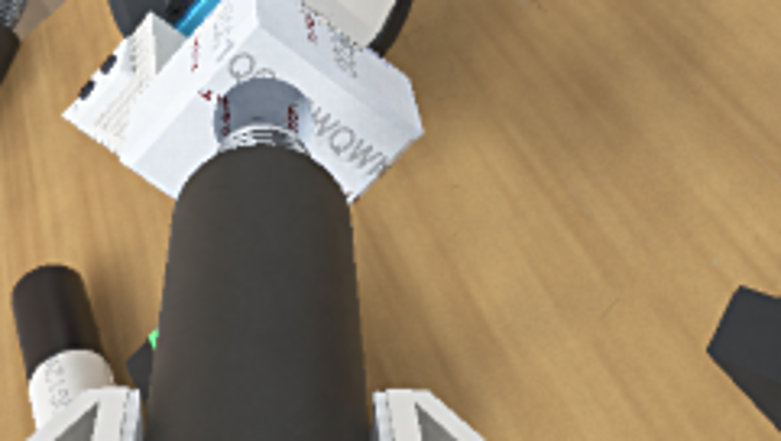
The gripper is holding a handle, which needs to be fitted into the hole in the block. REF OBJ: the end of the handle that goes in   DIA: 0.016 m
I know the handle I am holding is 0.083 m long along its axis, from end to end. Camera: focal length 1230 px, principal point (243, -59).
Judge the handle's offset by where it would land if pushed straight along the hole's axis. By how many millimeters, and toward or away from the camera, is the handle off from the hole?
2.2 mm toward the camera.

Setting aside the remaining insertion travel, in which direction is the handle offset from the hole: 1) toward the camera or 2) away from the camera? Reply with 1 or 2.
1

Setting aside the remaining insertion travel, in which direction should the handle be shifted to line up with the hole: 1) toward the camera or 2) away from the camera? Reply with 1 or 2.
2

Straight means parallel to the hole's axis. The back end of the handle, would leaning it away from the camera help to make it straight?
Yes

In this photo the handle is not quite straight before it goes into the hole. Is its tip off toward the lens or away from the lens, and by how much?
Away from the lens, 7°

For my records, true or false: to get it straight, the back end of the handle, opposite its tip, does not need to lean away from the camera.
False
